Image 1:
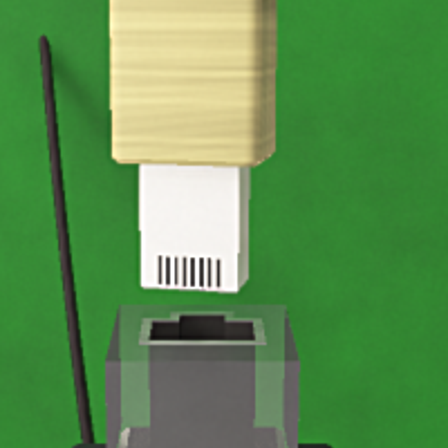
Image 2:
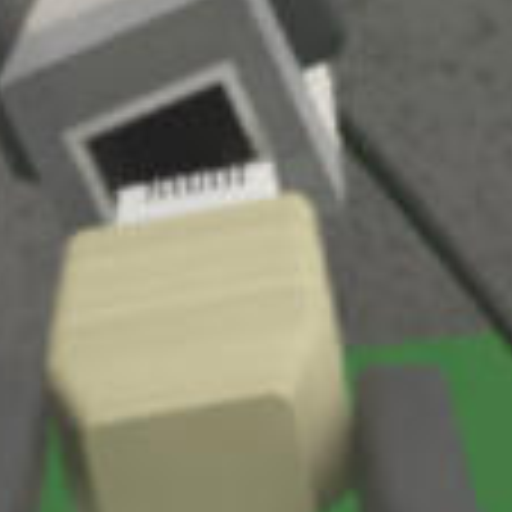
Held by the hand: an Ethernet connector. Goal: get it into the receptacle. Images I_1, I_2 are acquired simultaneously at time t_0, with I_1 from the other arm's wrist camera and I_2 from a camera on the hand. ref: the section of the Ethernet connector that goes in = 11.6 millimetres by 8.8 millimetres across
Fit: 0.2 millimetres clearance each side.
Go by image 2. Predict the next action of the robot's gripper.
Tilt the Ethernet connector's tail end 2.5° toward the viewer, pivoting on its tip. Roll it 13.3° anticlockwise, as seen from its tail end. Move the Ethernet connector 3.1 mm to the left and 3.7 mm toward the viewer. Then guide it straight in.
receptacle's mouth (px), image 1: [202, 330]
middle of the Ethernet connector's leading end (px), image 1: [195, 284]
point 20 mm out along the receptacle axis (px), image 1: [202, 160]
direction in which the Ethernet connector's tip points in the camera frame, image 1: [0.00, 0.98, 0.18]
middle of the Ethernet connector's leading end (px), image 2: [204, 215]
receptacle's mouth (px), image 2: [170, 149]
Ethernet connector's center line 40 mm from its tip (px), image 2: [199, 460]
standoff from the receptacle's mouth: 4.2 mm
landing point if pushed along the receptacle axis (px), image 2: [205, 198]
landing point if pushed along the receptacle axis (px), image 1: [195, 317]

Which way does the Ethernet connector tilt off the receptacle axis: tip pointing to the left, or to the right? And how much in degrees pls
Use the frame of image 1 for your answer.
0.0°

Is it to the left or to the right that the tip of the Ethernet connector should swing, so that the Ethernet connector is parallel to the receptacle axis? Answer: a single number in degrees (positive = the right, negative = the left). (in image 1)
0.0
